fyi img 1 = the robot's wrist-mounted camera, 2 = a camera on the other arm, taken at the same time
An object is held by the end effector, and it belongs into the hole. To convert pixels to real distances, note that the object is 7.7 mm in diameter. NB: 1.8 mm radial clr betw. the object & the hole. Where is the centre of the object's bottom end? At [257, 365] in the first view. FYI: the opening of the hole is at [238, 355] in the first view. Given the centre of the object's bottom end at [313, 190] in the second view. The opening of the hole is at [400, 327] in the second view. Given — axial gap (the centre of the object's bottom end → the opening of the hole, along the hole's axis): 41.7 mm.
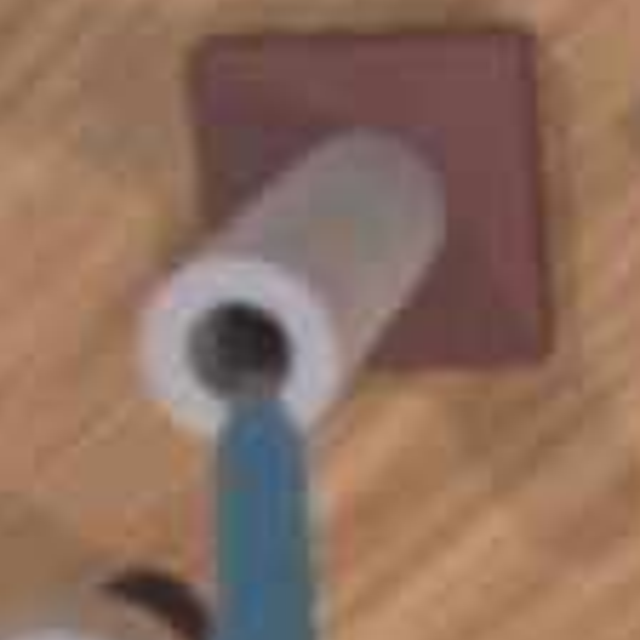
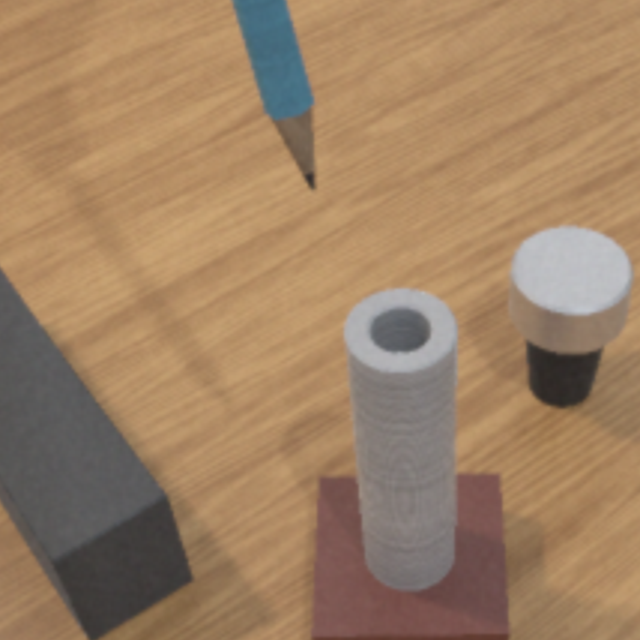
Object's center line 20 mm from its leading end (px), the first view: [259, 473]
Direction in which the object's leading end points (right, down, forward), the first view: [-0.19, -0.54, 0.82]
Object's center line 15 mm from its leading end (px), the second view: [288, 103]
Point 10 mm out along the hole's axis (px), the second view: [399, 289]
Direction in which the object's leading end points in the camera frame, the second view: [0.20, 0.79, 0.58]
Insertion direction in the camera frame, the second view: [0.00, 0.66, 0.75]
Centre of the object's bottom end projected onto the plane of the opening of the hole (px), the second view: [331, 367]
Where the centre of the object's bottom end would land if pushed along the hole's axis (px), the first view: [345, 263]

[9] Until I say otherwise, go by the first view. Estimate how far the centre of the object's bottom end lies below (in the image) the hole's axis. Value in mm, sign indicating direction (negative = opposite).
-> -10

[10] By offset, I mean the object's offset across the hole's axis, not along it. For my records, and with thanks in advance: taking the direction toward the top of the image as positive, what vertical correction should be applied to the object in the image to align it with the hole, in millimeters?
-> -10 mm

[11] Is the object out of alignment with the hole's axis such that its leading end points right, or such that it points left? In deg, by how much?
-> 11.6° left

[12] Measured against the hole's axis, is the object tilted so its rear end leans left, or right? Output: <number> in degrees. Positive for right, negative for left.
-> 11.6

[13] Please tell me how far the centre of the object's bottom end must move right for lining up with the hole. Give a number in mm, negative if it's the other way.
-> -12

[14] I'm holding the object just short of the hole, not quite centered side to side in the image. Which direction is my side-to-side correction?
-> Leftward.

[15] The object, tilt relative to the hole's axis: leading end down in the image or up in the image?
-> Up

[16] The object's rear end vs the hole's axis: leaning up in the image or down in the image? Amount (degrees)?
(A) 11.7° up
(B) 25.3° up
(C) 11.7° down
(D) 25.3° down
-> C

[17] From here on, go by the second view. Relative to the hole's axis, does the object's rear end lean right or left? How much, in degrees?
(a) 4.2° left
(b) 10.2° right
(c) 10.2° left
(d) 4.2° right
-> c

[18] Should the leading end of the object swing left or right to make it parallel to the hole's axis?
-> Left

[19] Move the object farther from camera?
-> Yes
